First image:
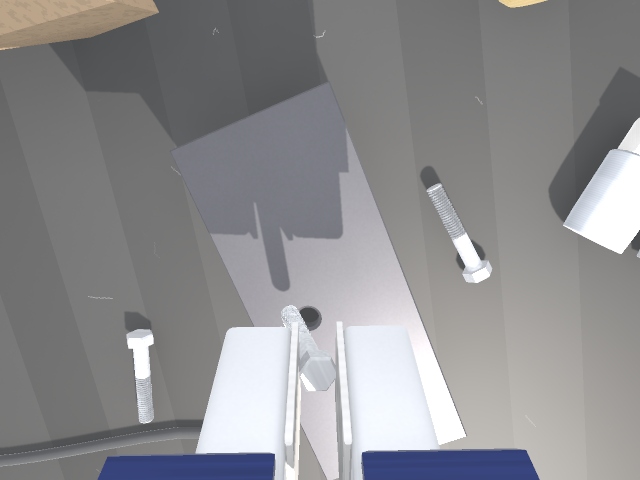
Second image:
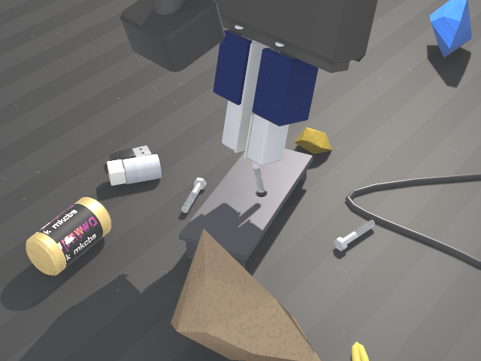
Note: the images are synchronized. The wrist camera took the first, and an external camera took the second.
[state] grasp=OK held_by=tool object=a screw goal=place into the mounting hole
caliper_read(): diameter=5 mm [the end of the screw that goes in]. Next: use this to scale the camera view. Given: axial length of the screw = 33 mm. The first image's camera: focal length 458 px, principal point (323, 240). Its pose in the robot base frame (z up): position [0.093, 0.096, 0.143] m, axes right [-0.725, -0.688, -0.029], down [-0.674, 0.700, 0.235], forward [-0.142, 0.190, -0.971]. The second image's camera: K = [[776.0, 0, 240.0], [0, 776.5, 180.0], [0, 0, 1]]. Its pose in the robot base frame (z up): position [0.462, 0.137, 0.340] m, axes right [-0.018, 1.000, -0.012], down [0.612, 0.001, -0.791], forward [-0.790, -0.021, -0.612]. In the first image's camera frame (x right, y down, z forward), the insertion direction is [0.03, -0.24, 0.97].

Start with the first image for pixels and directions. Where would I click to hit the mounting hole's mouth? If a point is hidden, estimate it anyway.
(308, 318)
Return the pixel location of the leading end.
(289, 313)
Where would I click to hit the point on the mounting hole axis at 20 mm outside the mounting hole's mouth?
(303, 351)
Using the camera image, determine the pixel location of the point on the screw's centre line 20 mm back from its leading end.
(305, 347)
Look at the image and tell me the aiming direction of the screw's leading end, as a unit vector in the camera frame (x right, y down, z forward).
[-0.26, -0.24, 0.94]
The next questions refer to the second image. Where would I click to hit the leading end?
(261, 191)
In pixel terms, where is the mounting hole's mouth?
(261, 193)
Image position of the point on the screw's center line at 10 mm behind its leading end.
(258, 177)
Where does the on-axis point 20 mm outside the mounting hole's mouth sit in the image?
(261, 169)
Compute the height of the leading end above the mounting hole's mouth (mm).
7.0
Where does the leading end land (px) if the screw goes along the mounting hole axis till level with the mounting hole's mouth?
(261, 199)
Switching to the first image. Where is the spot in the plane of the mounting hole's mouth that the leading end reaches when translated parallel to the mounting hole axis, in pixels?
(292, 304)
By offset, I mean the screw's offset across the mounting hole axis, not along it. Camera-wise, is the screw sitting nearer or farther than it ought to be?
nearer
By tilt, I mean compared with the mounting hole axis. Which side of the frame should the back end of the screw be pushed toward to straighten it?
Left
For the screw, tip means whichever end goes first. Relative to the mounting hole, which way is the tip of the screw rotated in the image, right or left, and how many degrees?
Left, 16 degrees
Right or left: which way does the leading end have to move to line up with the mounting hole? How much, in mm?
5.4 mm right
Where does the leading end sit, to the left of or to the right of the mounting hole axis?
left
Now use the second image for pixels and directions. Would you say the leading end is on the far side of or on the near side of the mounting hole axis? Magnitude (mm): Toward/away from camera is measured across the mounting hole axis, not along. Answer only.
6.3 mm to the near side
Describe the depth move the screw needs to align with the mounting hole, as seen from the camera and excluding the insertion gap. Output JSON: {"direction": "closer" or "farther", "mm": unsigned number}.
{"direction": "farther", "mm": 6.3}
